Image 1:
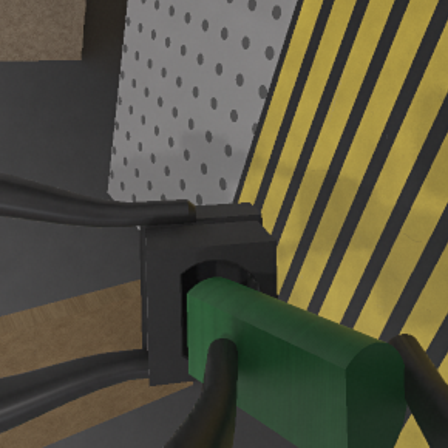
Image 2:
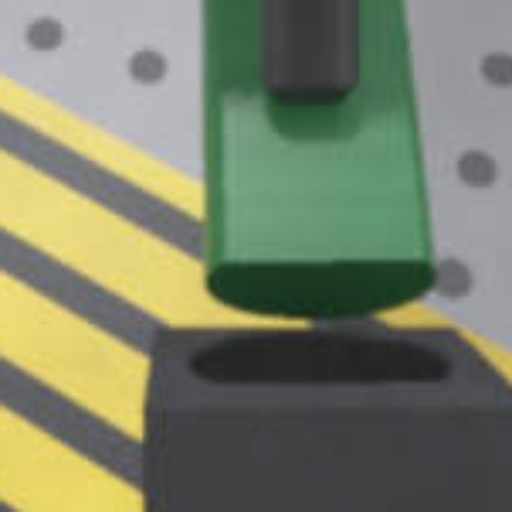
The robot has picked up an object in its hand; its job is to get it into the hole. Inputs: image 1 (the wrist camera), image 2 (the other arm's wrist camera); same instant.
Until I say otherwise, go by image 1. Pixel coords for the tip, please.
(210, 325)
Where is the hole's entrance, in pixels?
(214, 311)
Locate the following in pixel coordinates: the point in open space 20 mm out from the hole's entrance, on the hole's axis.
(227, 351)
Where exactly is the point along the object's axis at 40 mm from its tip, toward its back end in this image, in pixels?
(353, 400)
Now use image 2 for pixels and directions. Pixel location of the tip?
(319, 284)
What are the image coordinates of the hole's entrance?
(318, 361)
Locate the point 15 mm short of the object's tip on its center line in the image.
(310, 131)
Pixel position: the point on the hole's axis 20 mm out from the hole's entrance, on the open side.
(314, 138)
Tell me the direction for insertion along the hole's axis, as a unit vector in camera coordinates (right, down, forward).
[0.01, 1.00, -0.06]
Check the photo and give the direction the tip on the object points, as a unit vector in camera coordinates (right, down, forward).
[0.00, 0.84, -0.54]
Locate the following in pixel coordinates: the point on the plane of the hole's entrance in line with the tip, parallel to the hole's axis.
(321, 366)
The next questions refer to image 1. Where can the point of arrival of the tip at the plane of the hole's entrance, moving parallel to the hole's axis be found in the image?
(206, 312)
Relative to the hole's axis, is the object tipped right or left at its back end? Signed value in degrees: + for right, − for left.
28
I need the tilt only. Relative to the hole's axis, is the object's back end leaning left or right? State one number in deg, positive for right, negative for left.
28
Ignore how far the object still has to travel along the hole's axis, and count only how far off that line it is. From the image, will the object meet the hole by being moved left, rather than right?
No
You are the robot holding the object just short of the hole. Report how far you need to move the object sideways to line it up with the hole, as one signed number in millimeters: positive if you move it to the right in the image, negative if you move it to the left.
+1.8 mm
